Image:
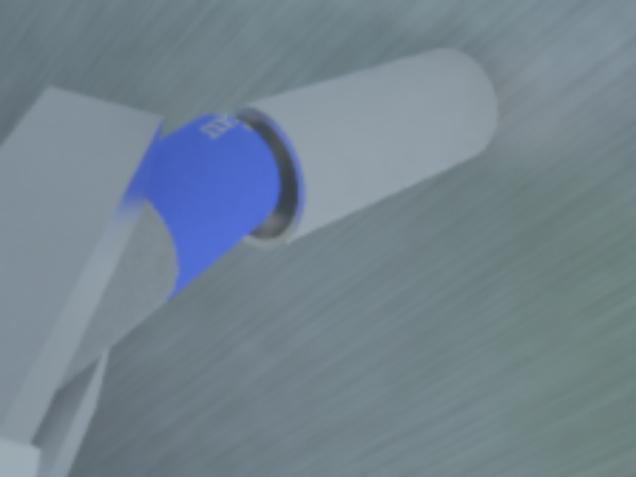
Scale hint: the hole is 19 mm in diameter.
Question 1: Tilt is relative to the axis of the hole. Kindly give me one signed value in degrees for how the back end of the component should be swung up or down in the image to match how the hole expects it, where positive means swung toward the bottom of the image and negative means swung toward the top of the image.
-11°
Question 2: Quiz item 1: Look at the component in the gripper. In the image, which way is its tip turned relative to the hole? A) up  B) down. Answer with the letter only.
A
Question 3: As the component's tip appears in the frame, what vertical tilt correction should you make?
Tip tilted down
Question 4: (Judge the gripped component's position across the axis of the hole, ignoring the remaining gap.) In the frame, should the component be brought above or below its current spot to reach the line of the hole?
Below
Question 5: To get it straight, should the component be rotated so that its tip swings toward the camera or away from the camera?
Toward the camera
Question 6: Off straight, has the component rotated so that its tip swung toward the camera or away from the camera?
Away from the camera
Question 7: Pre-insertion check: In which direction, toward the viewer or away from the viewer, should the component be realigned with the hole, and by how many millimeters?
Toward the viewer, 2.2 mm
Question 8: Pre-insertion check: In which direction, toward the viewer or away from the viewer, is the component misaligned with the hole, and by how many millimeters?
Away from the viewer, 2.2 mm
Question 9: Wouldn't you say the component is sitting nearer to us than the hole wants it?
No
